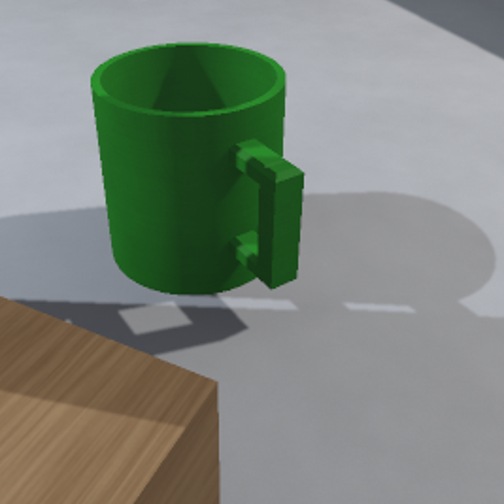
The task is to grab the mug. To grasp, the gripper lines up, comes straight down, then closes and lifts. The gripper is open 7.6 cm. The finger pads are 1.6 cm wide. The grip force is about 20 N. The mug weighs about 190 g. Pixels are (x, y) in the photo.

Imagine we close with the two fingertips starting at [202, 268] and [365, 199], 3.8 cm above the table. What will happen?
It's held firmly, and lifts cleanly.
